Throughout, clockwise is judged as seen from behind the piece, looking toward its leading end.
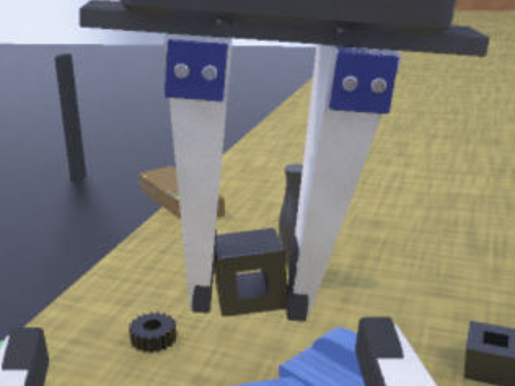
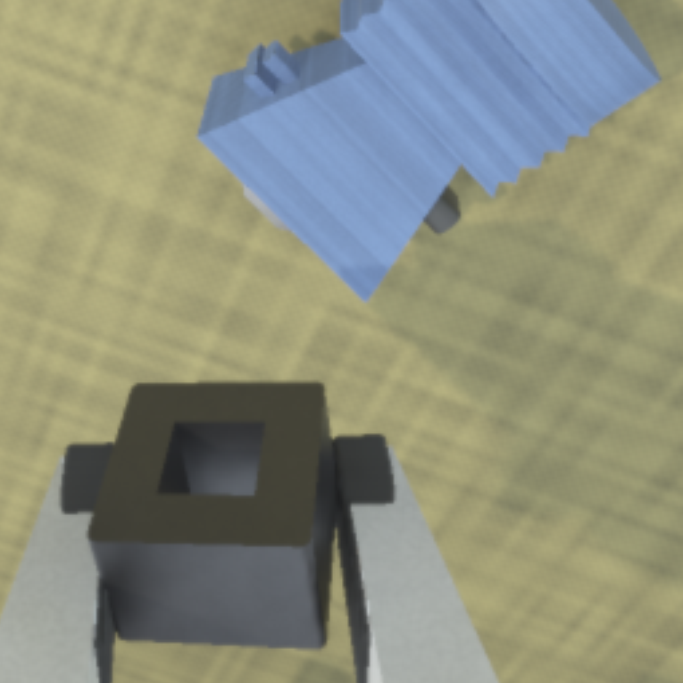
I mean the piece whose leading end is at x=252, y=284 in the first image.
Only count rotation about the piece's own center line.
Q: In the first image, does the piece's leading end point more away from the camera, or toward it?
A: Toward

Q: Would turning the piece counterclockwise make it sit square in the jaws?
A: Yes

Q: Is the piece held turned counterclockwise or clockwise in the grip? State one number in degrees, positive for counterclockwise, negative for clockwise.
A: -10
